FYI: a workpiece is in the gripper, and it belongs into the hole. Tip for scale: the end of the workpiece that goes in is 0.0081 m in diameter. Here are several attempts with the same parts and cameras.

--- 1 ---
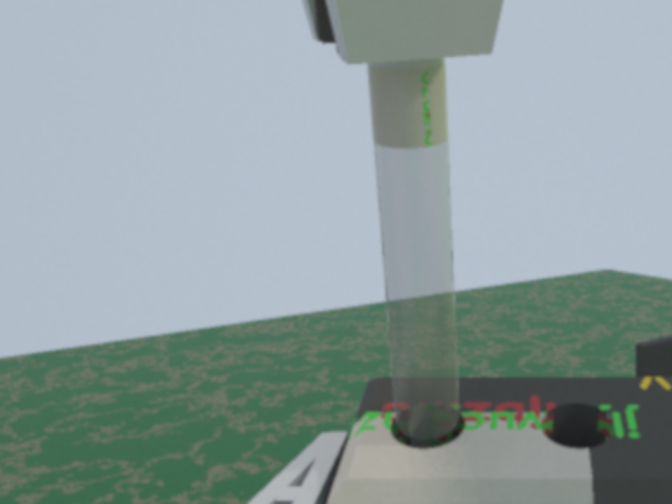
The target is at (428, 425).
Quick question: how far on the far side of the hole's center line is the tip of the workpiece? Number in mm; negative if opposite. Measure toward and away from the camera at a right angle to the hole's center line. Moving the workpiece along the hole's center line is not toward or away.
0.0

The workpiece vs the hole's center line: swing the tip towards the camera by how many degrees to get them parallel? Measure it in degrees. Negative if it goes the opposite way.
0

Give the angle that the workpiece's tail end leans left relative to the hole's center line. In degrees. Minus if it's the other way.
0

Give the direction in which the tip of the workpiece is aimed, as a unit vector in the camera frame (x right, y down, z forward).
[0.00, 0.92, 0.39]

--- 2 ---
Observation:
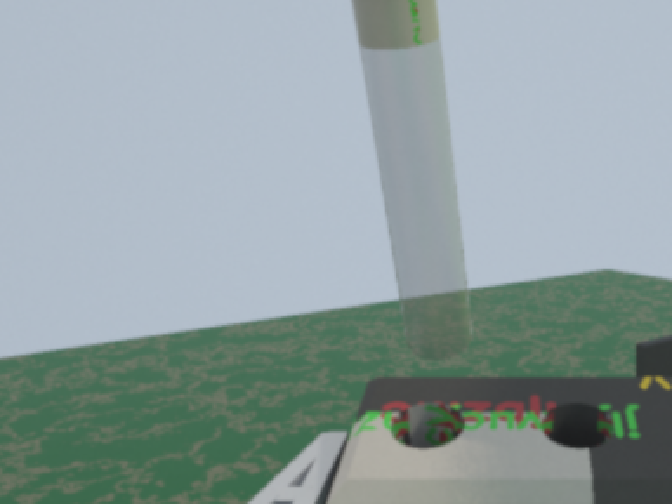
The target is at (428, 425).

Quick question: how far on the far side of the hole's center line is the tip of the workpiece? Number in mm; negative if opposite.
0.6

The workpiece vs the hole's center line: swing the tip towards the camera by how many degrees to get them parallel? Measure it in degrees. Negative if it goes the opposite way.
5

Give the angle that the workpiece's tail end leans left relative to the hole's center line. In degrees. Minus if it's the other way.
4

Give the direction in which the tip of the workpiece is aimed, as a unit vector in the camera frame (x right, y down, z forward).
[0.06, 0.88, 0.48]

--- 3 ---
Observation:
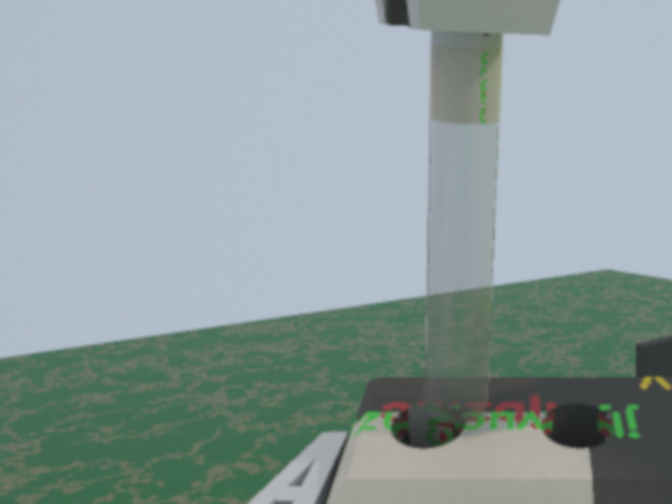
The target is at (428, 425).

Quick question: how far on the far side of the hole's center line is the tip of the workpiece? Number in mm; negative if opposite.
0.9

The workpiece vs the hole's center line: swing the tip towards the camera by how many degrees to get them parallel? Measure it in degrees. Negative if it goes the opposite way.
-6

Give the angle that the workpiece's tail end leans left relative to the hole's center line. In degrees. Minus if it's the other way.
-4

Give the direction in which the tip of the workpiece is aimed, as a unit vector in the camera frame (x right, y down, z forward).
[-0.05, 0.96, 0.28]

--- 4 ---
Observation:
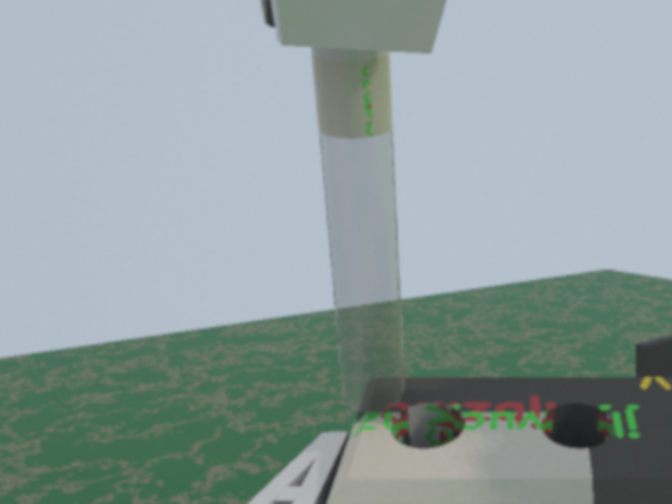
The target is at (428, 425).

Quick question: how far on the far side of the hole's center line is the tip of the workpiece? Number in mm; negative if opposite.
5.9

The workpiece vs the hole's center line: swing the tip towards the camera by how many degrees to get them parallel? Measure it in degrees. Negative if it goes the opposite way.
4

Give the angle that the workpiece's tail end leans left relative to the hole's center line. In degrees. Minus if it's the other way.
-1

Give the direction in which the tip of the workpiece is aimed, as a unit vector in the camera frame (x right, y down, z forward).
[-0.03, 0.89, 0.45]

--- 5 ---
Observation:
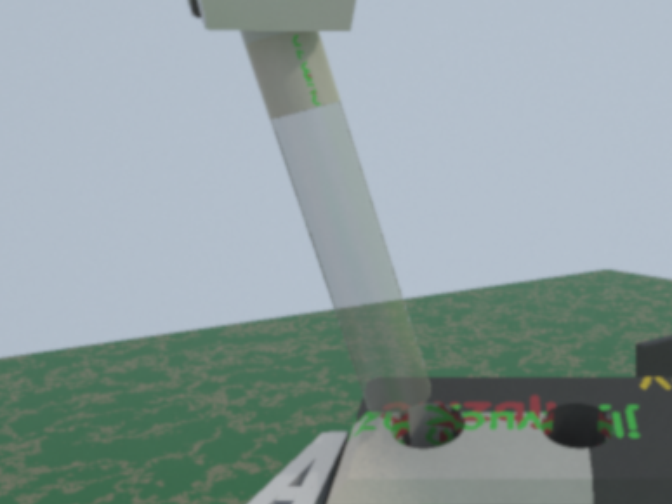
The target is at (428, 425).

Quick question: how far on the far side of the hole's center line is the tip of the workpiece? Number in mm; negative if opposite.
-0.7

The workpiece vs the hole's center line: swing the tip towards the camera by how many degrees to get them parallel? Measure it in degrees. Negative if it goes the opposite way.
-12

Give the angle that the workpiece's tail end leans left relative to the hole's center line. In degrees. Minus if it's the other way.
13

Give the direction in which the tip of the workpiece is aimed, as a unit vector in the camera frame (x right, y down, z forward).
[0.26, 0.94, 0.23]

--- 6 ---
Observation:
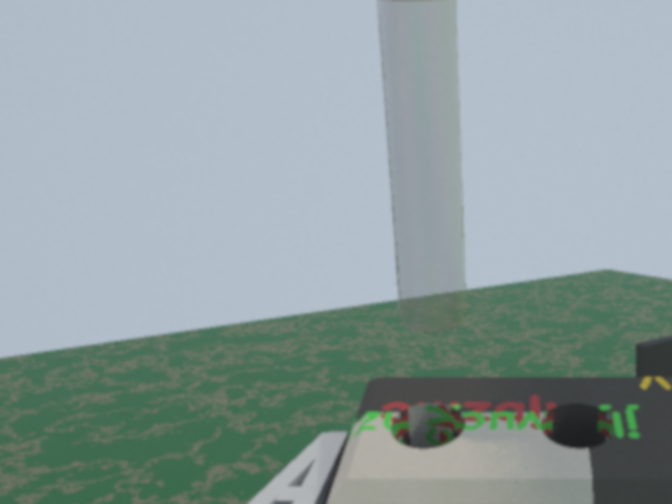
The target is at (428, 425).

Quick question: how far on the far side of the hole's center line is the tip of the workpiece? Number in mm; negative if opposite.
0.3

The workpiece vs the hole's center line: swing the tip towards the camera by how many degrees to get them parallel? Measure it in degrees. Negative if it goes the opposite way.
0

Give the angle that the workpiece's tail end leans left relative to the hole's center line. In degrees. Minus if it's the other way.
0

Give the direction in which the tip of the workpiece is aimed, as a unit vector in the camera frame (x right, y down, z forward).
[0.00, 0.92, 0.39]

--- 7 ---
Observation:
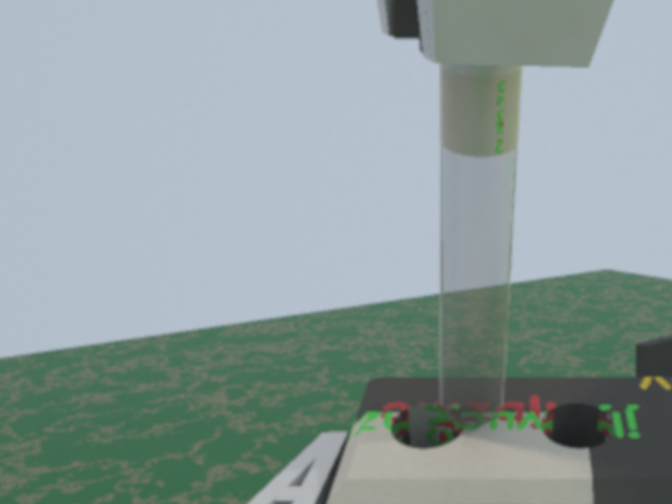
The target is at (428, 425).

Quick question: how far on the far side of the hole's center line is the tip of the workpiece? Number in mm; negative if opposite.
0.9

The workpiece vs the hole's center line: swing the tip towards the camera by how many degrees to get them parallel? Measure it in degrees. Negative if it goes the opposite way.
8

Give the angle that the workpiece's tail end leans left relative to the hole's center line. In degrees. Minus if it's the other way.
-2

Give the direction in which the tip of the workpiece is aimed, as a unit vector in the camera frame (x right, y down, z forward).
[-0.05, 0.86, 0.52]

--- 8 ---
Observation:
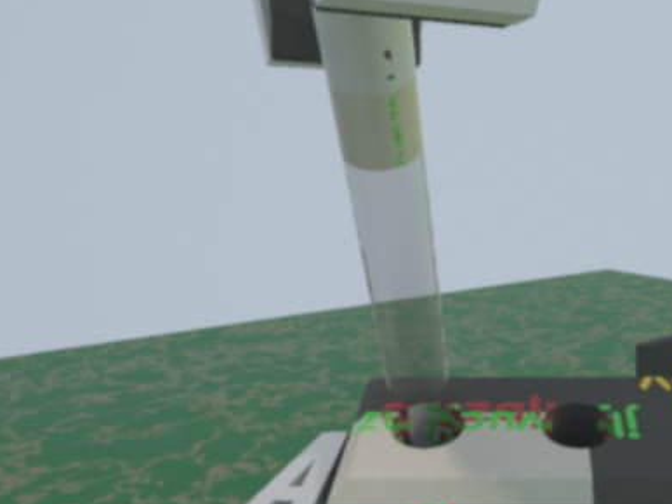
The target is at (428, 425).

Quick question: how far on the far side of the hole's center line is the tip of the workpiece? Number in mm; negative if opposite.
4.9

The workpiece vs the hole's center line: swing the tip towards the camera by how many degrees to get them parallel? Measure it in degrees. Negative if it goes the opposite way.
19

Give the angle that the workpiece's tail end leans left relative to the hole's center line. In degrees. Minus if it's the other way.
3

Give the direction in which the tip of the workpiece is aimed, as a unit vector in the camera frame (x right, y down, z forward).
[0.00, 0.74, 0.67]
